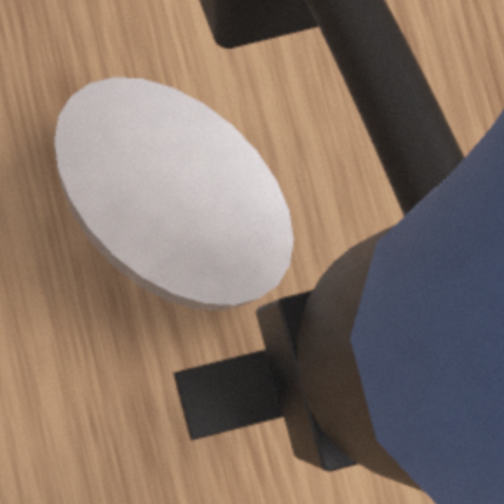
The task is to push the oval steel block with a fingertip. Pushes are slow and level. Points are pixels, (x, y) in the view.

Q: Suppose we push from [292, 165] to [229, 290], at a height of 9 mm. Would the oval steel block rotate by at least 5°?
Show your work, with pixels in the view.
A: In the view, it goes mostly down.
The center of mass is at [169, 197]. Projected to the push's height, it's at [167, 202].
The push's line passes right of the center of mass.
Pushing down, right of the center of mass, turns it clockwise.
Answer: Yes
